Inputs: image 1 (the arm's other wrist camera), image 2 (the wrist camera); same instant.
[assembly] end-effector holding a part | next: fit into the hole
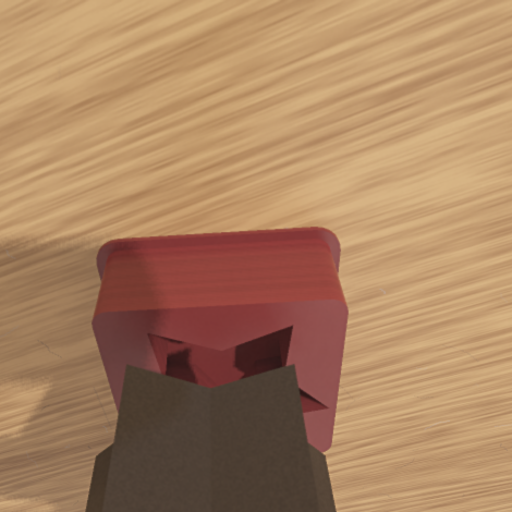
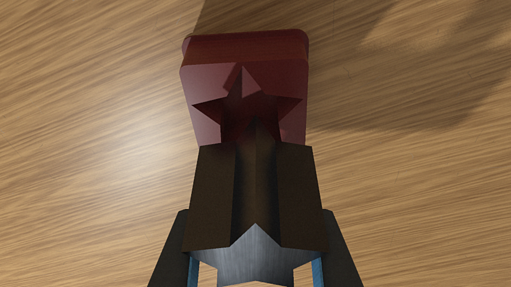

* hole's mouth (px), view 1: [225, 392]
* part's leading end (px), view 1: [210, 433]
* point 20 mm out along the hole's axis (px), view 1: [228, 492]
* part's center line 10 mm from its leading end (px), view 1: [210, 492]
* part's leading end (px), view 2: [255, 158]
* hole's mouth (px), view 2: [248, 116]
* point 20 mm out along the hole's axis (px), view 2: [247, 154]
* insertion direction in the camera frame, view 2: [0.01, -0.68, 0.73]
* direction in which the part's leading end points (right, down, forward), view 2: [0.00, -0.70, 0.71]
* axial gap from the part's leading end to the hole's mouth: 14.2 mm
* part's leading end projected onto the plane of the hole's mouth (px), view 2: [255, 132]
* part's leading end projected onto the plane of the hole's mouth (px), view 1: [210, 365]

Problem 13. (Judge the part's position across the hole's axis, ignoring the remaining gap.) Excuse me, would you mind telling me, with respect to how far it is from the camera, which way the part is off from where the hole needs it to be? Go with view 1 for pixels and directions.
Too near the camera

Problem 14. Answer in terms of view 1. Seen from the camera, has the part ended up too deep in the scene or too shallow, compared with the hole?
Too shallow

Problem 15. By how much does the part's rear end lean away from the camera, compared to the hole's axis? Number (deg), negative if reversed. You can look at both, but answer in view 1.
-1

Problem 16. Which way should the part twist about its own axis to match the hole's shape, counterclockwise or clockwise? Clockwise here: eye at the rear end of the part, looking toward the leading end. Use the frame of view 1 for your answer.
counterclockwise

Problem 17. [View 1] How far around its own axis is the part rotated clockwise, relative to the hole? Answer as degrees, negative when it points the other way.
+4

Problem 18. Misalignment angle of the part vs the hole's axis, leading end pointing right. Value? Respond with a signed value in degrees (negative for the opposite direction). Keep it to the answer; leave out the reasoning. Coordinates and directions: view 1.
0

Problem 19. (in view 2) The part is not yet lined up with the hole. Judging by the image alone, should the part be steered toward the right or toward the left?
Toward the left

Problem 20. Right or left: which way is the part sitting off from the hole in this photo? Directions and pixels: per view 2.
right
